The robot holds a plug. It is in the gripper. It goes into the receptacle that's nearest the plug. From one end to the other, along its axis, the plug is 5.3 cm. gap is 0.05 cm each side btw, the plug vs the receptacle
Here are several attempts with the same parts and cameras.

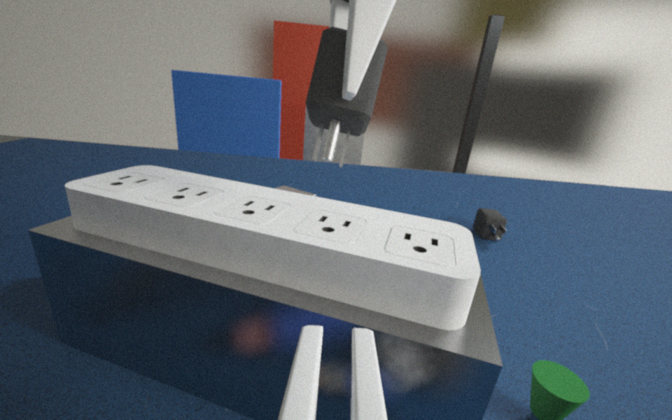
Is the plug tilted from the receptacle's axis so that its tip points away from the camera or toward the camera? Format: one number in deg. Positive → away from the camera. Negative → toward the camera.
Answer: -21.9

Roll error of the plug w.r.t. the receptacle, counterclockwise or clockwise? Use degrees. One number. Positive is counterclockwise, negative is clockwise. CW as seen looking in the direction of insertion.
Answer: 14.2

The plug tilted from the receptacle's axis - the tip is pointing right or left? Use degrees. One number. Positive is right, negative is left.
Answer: -8.3

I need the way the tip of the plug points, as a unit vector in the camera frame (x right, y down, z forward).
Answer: [-0.23, 0.97, -0.01]

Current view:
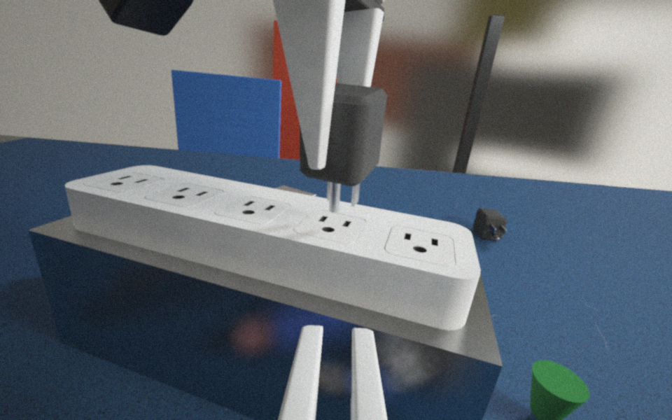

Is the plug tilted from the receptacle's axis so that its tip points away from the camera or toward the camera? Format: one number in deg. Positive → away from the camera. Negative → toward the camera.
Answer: 7.3

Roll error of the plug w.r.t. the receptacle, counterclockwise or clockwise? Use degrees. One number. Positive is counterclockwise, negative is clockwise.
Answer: -4.9

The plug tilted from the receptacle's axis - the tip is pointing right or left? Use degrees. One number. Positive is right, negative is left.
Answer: 2.1

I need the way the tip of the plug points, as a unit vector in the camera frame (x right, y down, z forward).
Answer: [-0.05, 0.88, 0.48]

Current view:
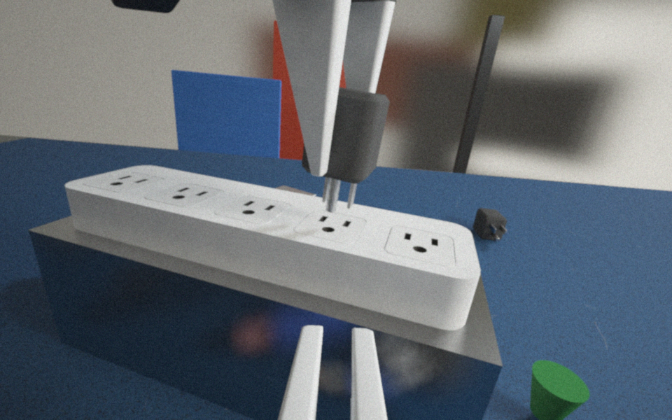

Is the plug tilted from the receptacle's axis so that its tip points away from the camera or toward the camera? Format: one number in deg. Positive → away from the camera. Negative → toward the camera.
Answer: 0.9

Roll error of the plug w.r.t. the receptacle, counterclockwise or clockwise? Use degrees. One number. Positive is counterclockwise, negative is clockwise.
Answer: -0.4

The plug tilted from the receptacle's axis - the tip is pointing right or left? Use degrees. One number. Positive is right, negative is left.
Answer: -3.5

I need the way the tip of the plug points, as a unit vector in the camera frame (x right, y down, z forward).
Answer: [-0.15, 0.91, 0.38]

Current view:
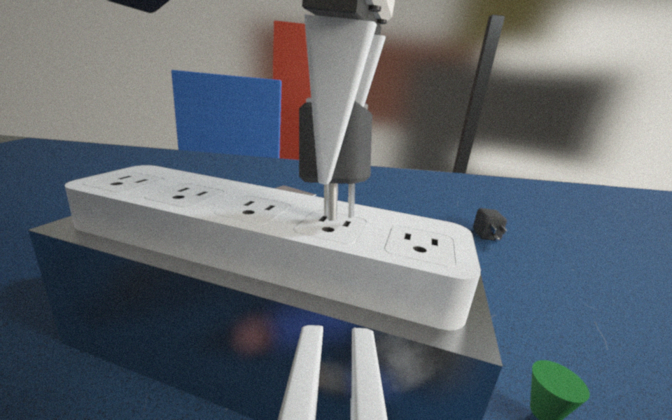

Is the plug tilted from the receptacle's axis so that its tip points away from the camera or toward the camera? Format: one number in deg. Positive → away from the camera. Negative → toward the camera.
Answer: -12.7

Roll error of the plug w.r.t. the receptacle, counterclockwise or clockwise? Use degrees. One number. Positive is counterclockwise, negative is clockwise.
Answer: -1.5

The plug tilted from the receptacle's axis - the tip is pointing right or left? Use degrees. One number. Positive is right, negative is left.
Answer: 4.7

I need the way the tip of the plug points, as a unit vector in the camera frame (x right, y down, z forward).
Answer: [-0.01, 0.99, 0.15]

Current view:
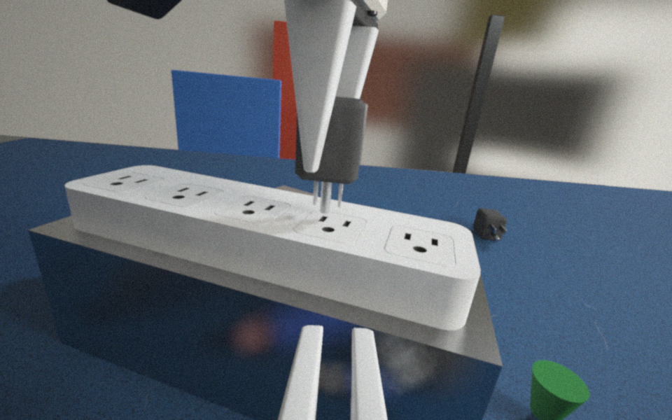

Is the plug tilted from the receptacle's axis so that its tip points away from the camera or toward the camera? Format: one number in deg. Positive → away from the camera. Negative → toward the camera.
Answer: 0.6

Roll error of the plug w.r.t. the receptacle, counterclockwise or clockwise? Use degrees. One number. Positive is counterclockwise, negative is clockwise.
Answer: 12.0

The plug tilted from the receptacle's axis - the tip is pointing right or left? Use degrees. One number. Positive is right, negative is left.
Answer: 0.6

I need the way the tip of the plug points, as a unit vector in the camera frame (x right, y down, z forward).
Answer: [-0.08, 0.92, 0.37]

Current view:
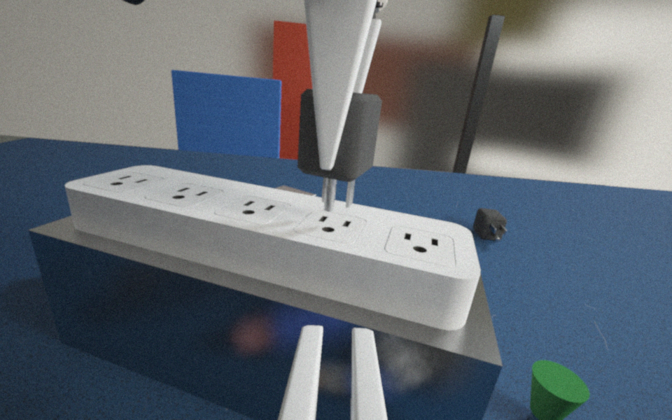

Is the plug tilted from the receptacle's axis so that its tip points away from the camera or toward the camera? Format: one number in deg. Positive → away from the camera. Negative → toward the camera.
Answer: 0.0

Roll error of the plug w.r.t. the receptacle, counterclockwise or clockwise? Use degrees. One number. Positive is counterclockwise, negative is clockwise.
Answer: -4.1

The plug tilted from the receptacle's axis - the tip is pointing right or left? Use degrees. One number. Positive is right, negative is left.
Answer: 0.0

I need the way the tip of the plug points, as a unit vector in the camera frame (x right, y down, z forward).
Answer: [-0.09, 0.93, 0.36]

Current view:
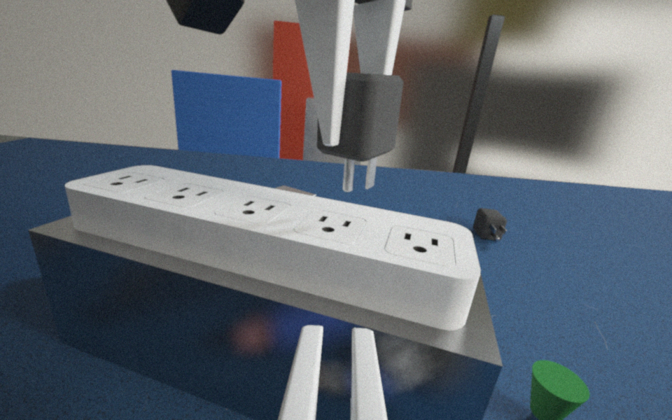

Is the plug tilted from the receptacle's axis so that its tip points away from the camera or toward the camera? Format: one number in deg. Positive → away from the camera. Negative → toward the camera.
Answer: 2.6

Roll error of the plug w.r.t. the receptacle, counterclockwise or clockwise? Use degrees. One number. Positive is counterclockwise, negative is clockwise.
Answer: -16.7

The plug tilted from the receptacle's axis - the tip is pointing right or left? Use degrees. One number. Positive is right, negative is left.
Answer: 2.0

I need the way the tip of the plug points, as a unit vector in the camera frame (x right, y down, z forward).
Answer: [-0.05, 0.91, 0.40]

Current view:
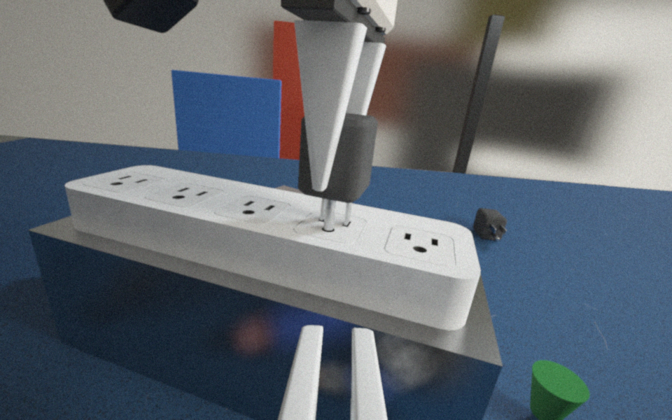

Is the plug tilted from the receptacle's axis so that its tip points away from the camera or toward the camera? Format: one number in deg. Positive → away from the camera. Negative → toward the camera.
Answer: 0.0

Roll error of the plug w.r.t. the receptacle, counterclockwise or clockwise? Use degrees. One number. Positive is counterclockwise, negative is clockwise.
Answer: 0.0

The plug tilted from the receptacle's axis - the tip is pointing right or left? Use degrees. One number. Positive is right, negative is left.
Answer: 0.0

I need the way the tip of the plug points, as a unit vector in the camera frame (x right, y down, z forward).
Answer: [-0.09, 0.93, 0.36]
